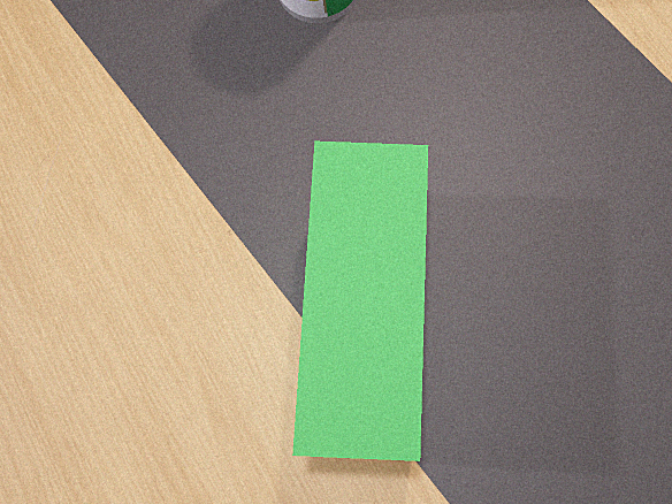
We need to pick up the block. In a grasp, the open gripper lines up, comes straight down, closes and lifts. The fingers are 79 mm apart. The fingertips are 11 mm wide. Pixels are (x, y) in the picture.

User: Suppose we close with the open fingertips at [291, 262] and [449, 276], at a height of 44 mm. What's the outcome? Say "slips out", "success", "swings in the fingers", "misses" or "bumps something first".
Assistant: success
